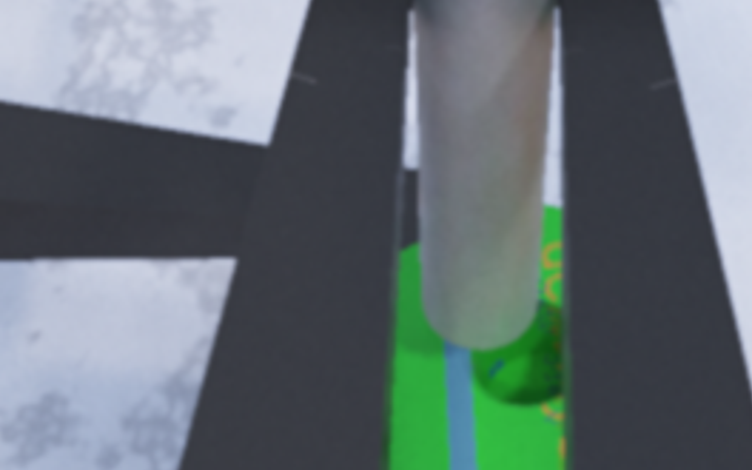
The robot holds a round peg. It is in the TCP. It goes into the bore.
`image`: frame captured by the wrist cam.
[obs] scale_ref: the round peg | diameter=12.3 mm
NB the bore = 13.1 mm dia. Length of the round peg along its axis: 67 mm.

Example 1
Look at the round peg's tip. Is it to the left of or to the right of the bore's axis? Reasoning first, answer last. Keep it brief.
Tip at (479, 300), bore at (527, 348)
Gap along the axis ≈ 9.8 mm
Pushed straight in, it lands at (490, 345)
Its miss has a component of 35.5 px left
Scale that way ≈ 9.01 px/mm
Offset = 35.5 / 9.01 = 3.9 mm
Answer: left
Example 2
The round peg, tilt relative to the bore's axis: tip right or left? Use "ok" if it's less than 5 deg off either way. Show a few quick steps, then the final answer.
Tip at (479, 300)
30 mm back along its center line: (482, 138)
If it were straight, that would be at (441, 140)
The difference has a component of 40.3 px right
At about 10.65 px/mm, that's 40.3 / 10.65 = 3.8 mm
Its back end leans asin(3.8 / 30) = 7° that way, so its tip points left
Answer: left
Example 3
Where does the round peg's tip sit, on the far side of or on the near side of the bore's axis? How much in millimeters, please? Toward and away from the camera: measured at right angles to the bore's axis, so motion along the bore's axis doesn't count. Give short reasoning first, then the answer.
Tip at (479, 300), bore at (527, 348)
Gap along the axis ≈ 9.8 mm
Pushed straight in, it lands at (490, 345)
Its miss has a component of 11.4 px to the far side
Scale that way ≈ 8.04 px/mm
Offset = 11.4 / 8.04 = 1.4 mm
Answer: far side, 1.4 mm
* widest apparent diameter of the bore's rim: 118 px
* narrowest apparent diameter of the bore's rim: 105 px
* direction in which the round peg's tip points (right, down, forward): [-0.02, 0.65, 0.76]
